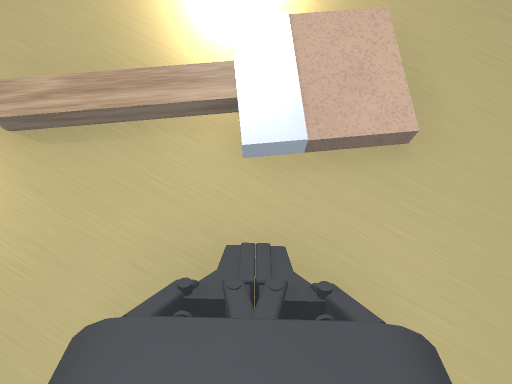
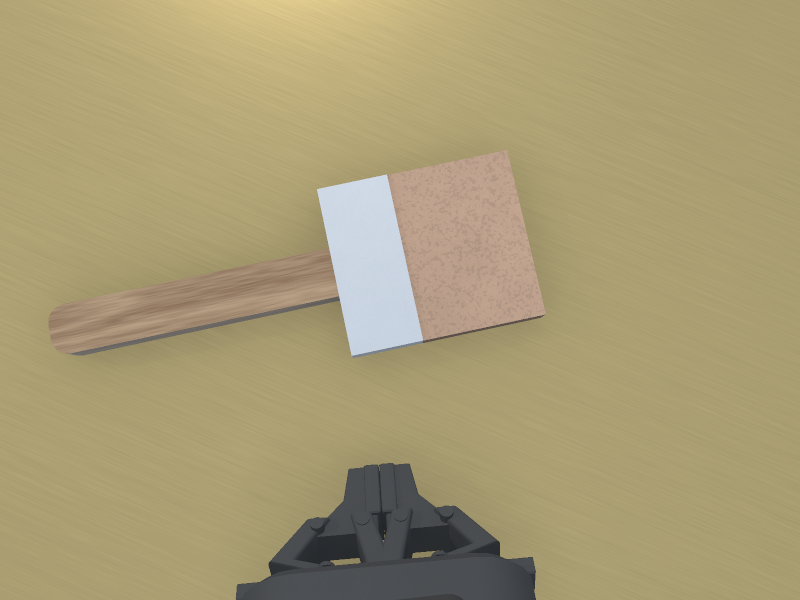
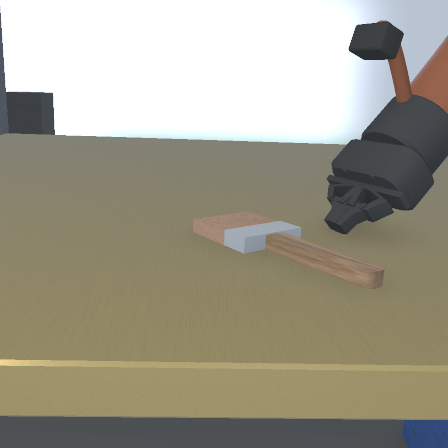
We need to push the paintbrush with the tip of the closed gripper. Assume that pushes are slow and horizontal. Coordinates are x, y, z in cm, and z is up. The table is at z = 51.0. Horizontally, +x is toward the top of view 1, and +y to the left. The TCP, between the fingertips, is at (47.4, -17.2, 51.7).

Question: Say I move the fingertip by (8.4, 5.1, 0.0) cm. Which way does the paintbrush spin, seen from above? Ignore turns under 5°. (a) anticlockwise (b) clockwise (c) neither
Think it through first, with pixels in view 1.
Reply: The push goes from (255, 260) to (137, 67).
In view 1, it goes mostly up.
The center of mass is at (249, 85).
The push's line passes left of the center of mass.
Pushing up, left of the center of mass, turns it clockwise.
Answer: b

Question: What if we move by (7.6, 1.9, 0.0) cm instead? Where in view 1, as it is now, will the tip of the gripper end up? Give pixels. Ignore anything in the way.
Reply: (211, 83)
